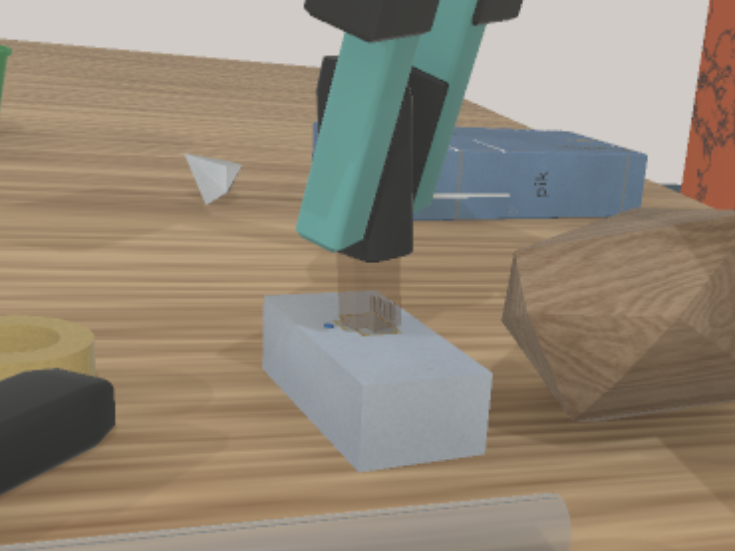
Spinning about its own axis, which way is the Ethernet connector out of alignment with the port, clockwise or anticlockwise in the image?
It's out anticlockwise.
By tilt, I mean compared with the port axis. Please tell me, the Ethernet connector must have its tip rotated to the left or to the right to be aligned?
To the left.
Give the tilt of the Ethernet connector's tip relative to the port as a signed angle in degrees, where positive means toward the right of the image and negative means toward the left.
+4°
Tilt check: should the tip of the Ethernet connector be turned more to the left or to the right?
left
